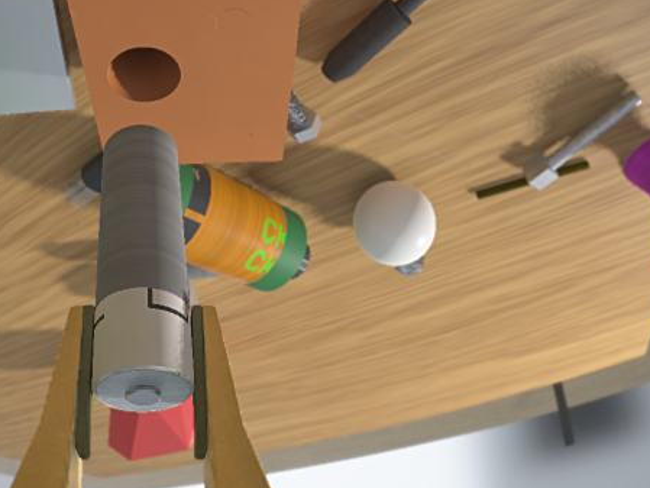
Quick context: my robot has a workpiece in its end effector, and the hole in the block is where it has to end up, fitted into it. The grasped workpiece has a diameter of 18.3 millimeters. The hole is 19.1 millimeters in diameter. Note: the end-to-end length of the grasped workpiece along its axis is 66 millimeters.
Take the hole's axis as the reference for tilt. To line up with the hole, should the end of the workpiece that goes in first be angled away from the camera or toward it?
toward
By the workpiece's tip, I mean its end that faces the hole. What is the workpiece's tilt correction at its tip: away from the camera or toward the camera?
The tip needs 8° toward the camera.
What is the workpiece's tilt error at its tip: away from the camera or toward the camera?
The tip is off by 8° away from the camera.
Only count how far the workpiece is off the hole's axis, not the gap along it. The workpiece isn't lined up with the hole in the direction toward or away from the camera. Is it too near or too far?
Too far
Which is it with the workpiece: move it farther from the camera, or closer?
Move it closer to the camera, 8.7 mm.
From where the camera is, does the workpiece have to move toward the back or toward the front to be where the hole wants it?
front
